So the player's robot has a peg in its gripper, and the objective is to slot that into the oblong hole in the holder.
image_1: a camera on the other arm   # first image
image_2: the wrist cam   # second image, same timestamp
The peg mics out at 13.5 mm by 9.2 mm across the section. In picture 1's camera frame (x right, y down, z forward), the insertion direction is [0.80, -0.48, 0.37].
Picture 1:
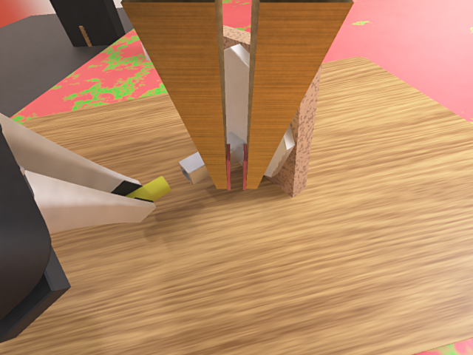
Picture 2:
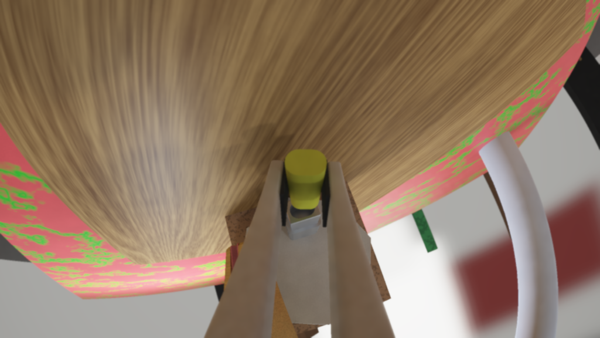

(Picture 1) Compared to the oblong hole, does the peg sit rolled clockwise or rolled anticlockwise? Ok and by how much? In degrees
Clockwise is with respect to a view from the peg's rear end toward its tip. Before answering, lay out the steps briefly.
Across its tip, its midline runs from [161, 176] to [171, 190]
Matched to the oblong hole, that would run from [162, 178] to [170, 188]
So it's rolled about 20° clockwise
Answer: 20° clockwise
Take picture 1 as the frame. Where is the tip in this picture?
[166, 183]
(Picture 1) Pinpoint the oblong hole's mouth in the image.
[185, 173]
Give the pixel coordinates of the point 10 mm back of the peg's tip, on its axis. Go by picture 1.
[153, 190]
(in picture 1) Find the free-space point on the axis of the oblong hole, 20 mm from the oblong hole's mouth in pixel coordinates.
[161, 186]
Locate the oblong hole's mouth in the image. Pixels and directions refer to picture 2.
[302, 208]
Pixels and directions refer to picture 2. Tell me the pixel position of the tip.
[304, 199]
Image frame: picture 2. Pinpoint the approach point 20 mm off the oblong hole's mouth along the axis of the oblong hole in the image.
[303, 197]
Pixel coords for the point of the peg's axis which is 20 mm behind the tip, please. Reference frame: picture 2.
[305, 185]
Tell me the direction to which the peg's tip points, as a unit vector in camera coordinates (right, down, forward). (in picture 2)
[0.01, 0.42, 0.91]
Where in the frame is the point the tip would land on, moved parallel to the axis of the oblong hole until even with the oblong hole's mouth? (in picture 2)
[303, 208]
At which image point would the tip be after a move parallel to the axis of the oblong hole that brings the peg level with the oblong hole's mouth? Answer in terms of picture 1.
[184, 173]
